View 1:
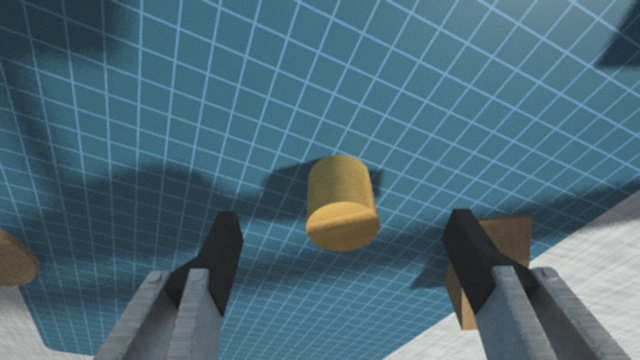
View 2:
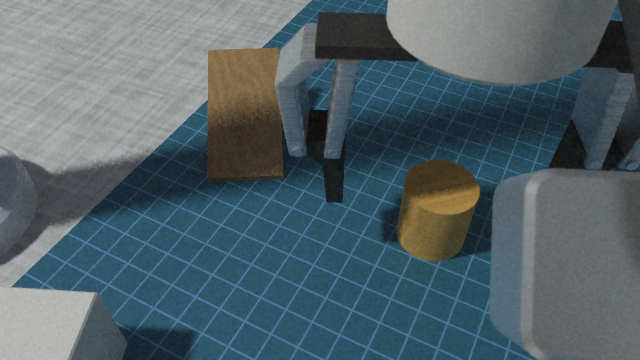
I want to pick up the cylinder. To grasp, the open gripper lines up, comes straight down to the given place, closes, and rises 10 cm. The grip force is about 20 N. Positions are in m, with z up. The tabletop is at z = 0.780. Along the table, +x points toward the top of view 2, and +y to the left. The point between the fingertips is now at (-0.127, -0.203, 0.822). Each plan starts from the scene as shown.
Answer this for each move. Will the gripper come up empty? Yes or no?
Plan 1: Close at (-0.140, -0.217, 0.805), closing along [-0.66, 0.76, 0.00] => Yes
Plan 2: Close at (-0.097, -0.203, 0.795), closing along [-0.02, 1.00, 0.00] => Yes
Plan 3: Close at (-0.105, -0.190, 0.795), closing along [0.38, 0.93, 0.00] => No
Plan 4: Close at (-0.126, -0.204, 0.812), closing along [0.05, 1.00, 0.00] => No
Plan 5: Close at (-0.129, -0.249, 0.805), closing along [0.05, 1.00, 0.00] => Yes
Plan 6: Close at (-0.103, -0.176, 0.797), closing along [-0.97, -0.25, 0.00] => Yes
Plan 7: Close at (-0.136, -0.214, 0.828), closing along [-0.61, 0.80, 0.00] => Yes
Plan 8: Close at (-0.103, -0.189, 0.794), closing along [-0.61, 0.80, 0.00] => Yes
